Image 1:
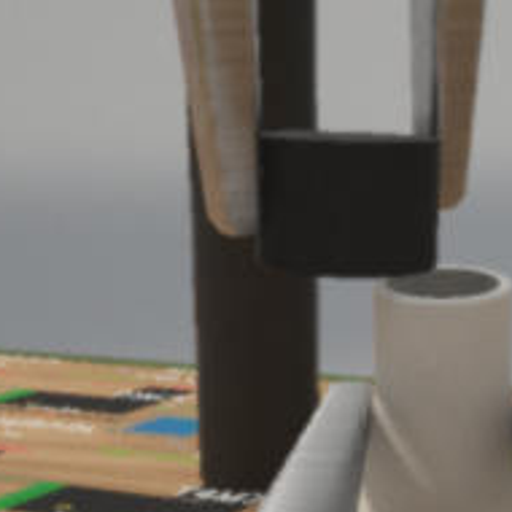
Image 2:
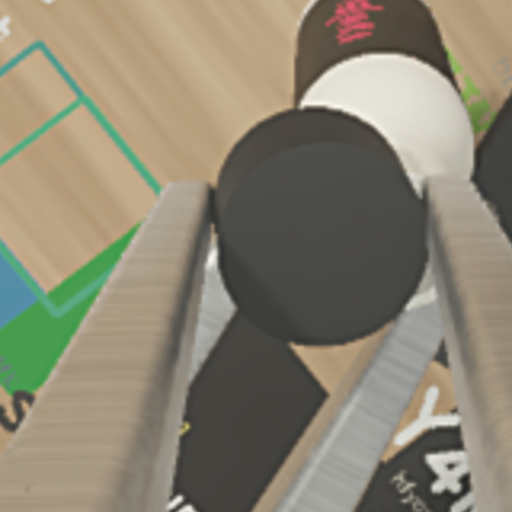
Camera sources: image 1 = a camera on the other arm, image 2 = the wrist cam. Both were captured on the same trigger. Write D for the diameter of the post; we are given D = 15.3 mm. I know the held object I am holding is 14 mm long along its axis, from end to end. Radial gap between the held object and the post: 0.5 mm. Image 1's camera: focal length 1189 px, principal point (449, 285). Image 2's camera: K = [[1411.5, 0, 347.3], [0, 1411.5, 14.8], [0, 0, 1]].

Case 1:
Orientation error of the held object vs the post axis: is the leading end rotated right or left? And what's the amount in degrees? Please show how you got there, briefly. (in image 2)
Leading end at (311, 199)
10 mm back along its center line: (320, 232)
If it were straight, that would be at (311, 239)
The difference has a component of 9.1 px right
At about 10.76 px/mm, that's 9.1 / 10.76 = 0.8 mm
Its tail end leans asin(0.8 / 10) = 5° that way, so its leading end points left
Answer: Left, 5°

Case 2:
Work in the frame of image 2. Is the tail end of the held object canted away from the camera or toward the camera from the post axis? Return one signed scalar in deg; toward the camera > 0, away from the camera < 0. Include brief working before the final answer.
Leading end at (311, 199)
10 mm back along its center line: (320, 232)
If it were straight, that would be at (311, 239)
The difference has a component of 6.2 px toward the camera
At about 10.01 px/mm, that's 6.2 / 10.01 = 0.6 mm
Its tail end leans asin(0.6 / 10) = 3° that way, so its leading end points away from the camera
Answer: 3

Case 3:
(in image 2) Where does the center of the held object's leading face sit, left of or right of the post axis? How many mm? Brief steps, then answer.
Leading end at (311, 199), post at (396, 243)
Gap along the axis ≈ 1.9 mm
Pushed straight on, it lands at (311, 192)
Its miss has a component of 80.7 px left
Scale that way ≈ 9.83 px/mm
Offset = 80.7 / 9.83 = 8.2 mm
Answer: Left, 8.2 mm

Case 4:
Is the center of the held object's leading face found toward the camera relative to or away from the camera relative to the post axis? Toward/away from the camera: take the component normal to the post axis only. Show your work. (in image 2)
Image 2: leading end at (311, 199), post at (396, 243)
Image 1: leading end at (347, 264), post at (442, 282)
Let g be the gap along the axis, d the offset away from image 2's camera, and s the offset to the right in image 2
s ≈ -8.2 mm
In image 2 it looks -5.5 mm out along the axis: 0.4 g + 0.91 d + 0.06 s = -5.5
In image 1 it looks 2.0 mm out along the axis: 0.96 g - 0.22 d + 0.15 s = 2.0
Solving: g = 1.9 mm, d = -6.3 mm
Answer: Toward
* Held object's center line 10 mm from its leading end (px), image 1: (349, 171)
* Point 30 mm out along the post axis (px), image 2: (418, 392)
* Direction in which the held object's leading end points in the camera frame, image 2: [-0.10, -0.18, 0.98]
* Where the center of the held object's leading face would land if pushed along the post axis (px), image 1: (347, 281)

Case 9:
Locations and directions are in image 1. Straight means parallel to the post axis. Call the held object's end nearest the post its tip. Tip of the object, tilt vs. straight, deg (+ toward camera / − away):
6°

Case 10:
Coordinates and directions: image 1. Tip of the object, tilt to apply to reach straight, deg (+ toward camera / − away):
-6°
